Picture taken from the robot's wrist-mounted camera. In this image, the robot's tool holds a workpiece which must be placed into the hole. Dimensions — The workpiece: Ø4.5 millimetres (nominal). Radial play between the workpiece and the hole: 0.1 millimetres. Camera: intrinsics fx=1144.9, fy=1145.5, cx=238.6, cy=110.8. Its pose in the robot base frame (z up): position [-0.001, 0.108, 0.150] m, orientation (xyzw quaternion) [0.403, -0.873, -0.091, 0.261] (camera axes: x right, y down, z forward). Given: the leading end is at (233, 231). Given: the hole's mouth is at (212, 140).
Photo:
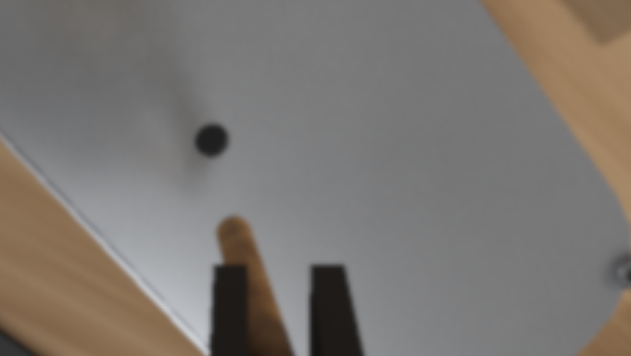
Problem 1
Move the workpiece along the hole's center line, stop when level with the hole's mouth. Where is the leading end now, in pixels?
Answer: (213, 206)

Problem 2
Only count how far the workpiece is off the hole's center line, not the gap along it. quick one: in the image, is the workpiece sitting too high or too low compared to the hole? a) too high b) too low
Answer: b

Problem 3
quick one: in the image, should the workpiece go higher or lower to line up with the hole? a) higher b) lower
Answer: a

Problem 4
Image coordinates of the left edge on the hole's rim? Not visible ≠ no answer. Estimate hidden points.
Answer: (194, 141)

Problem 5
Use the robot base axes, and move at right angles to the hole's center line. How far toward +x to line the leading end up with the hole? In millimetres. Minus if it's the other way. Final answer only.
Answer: 7

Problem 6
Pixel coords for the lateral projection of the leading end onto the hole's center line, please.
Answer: (232, 161)

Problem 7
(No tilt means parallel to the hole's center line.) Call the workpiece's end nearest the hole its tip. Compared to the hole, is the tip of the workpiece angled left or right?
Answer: Right.

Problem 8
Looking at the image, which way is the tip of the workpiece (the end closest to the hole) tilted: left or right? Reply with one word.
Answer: right

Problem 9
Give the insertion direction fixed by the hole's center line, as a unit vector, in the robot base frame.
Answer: [-0.19, 0.00, -0.98]

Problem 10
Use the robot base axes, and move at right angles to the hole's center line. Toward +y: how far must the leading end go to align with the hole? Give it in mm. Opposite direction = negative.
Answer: -6

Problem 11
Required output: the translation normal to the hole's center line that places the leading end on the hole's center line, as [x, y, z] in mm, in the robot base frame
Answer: [7.1, -5.6, -1.4]

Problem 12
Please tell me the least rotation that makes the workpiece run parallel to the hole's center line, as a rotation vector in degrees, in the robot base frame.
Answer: [7, -7, -1]
